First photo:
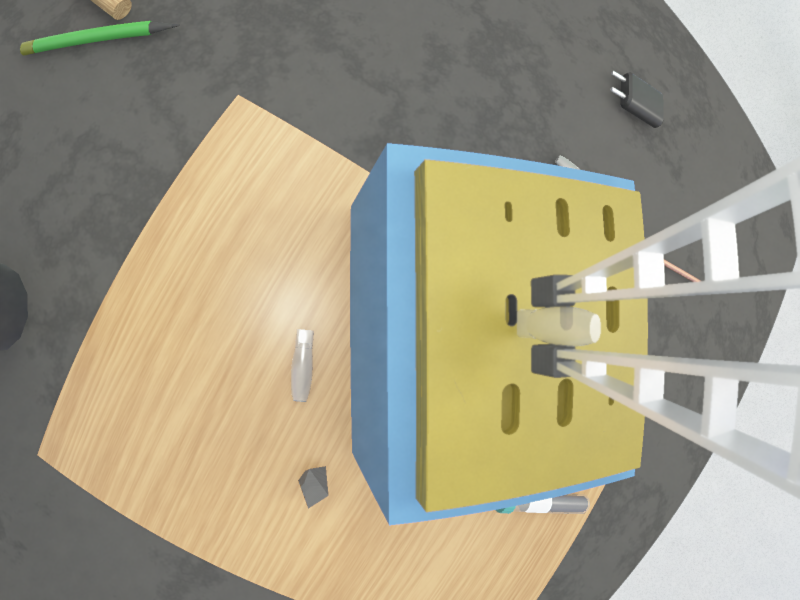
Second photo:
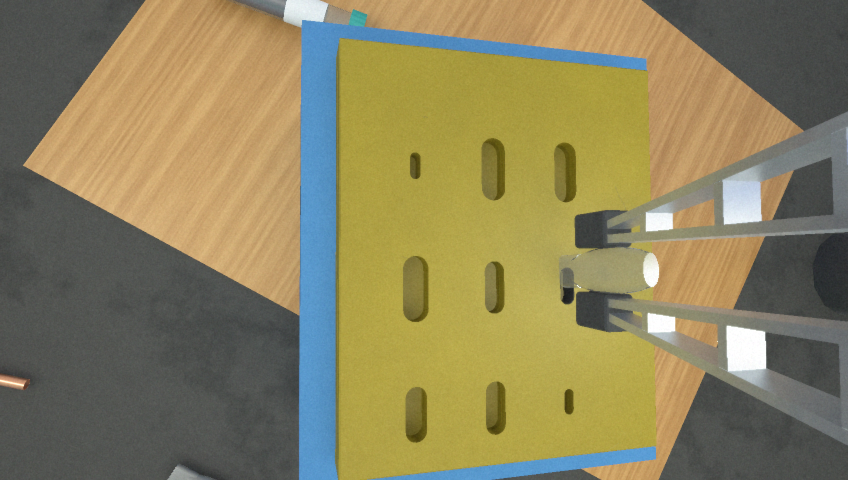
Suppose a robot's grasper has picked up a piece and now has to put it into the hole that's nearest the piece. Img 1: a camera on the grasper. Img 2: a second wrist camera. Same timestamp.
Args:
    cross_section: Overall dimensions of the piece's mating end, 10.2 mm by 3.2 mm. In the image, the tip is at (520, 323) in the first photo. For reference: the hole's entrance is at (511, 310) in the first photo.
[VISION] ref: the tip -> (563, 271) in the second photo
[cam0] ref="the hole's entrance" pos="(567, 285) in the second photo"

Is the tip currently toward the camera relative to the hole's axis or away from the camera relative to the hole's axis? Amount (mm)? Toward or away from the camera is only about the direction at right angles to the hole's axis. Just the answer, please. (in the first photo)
3 mm away

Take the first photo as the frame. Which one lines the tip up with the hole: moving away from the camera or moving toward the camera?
Toward

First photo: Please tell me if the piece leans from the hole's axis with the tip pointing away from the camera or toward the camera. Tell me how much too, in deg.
2° toward

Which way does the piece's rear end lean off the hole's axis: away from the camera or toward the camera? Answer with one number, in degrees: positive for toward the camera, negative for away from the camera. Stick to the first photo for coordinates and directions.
-2

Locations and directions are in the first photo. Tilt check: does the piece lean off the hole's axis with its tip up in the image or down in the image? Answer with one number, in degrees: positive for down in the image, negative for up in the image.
-2

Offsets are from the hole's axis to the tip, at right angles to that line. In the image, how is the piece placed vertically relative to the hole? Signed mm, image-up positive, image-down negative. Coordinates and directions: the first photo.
-5 mm

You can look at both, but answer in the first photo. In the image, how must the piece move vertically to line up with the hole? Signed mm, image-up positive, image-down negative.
+5 mm

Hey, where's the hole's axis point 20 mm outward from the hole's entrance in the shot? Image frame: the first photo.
(540, 308)

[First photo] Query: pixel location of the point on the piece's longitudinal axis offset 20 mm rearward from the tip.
(551, 325)

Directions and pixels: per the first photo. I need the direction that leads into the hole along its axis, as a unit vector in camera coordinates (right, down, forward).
[-0.25, 0.04, 0.97]

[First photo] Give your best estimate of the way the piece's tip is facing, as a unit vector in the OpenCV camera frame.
[-0.28, 0.01, 0.96]

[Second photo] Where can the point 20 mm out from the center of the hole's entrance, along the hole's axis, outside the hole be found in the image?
(604, 289)

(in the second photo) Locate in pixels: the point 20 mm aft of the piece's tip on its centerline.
(598, 270)

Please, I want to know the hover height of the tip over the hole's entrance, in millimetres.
2

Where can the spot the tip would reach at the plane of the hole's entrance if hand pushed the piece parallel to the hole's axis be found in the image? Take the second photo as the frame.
(559, 271)

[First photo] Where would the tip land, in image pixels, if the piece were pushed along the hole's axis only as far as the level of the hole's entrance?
(517, 323)

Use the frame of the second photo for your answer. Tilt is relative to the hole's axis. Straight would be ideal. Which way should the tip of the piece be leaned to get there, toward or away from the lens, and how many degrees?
Toward the lens, 2°

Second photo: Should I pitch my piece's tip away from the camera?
No.
